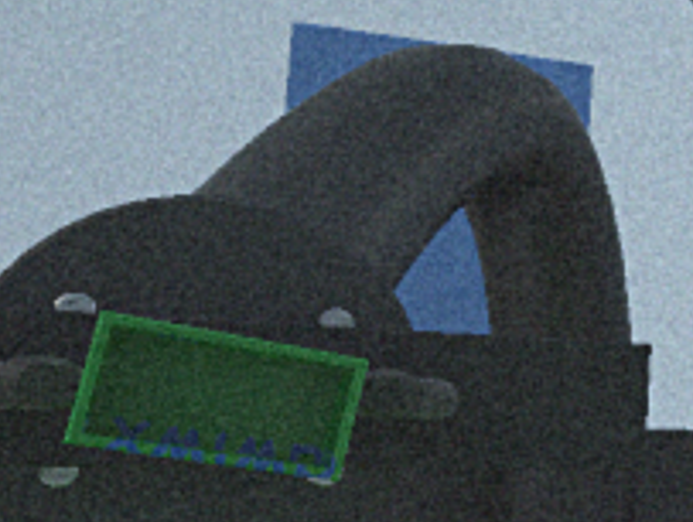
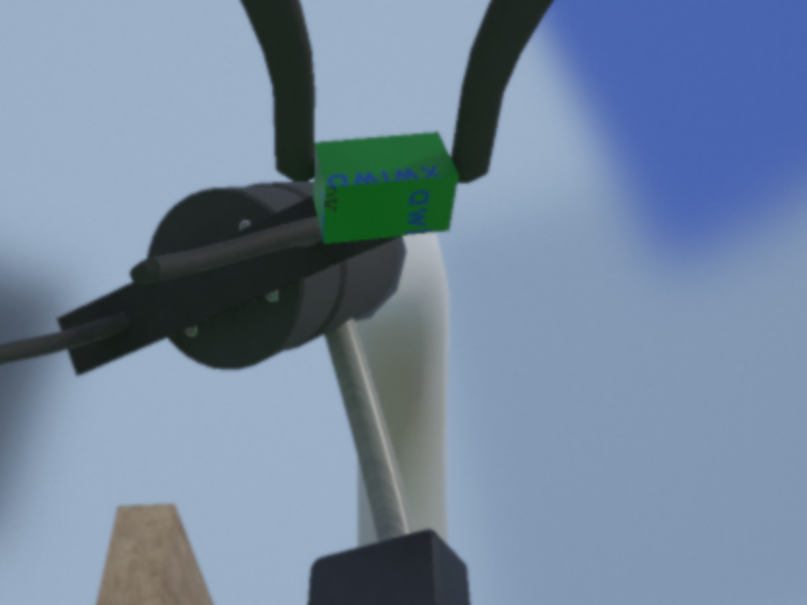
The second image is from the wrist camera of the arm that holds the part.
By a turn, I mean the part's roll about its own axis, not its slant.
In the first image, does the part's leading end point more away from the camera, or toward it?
Toward
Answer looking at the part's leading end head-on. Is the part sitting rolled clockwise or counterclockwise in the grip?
Clockwise
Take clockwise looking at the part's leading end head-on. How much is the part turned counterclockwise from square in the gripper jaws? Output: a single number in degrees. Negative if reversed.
-9
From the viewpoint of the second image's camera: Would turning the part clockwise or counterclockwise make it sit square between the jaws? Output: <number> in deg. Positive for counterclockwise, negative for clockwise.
-9
